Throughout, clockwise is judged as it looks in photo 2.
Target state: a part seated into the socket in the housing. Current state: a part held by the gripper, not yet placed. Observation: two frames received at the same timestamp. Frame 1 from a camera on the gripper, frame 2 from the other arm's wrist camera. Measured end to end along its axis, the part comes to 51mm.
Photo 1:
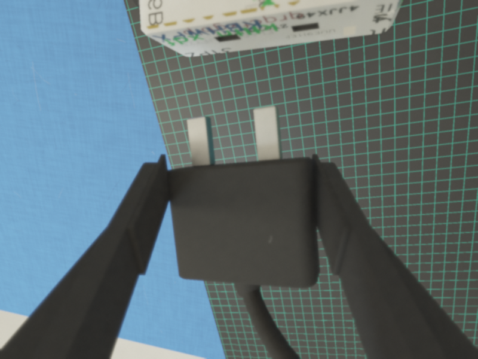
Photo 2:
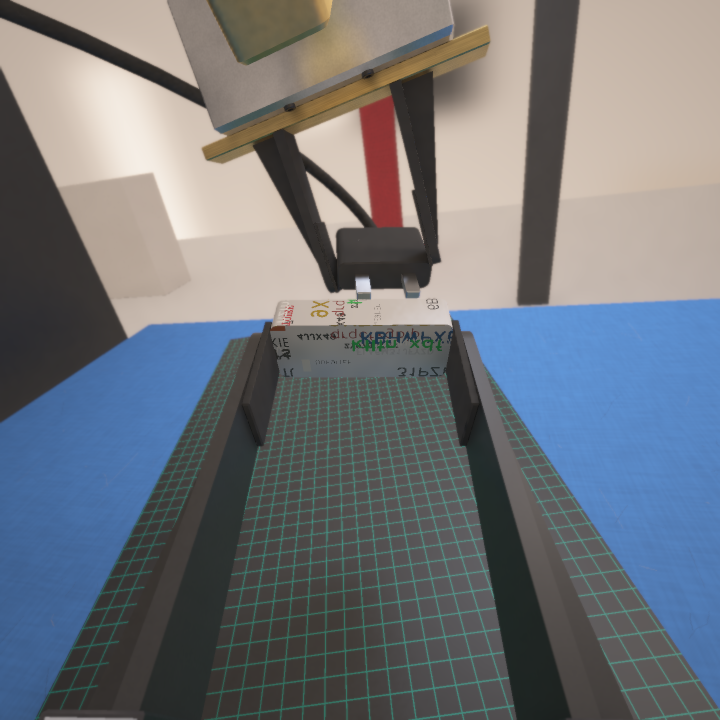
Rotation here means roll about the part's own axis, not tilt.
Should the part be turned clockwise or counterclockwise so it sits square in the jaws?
Counterclockwise
